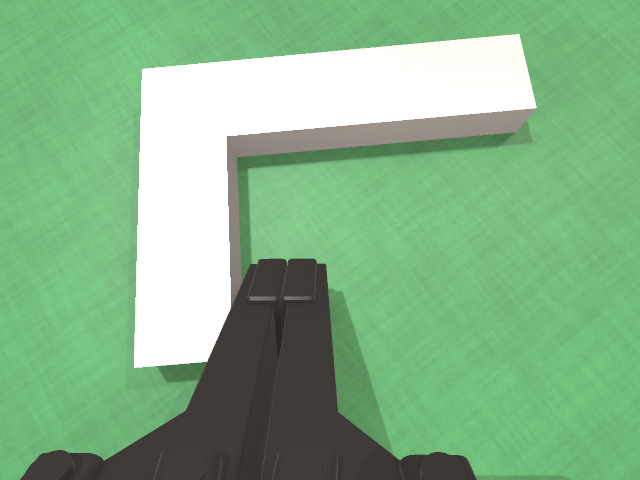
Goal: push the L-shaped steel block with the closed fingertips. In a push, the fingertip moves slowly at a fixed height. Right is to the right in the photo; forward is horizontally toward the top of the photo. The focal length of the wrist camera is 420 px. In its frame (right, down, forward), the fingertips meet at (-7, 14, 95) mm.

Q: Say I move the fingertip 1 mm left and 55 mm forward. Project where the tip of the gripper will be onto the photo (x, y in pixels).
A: (288, 87)

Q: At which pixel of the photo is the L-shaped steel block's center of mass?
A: (286, 150)

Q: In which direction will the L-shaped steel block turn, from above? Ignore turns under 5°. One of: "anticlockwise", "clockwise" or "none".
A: none

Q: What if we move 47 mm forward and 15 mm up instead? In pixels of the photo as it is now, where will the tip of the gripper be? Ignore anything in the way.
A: (286, 78)

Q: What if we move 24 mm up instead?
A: (275, 284)

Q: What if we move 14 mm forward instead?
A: (291, 241)
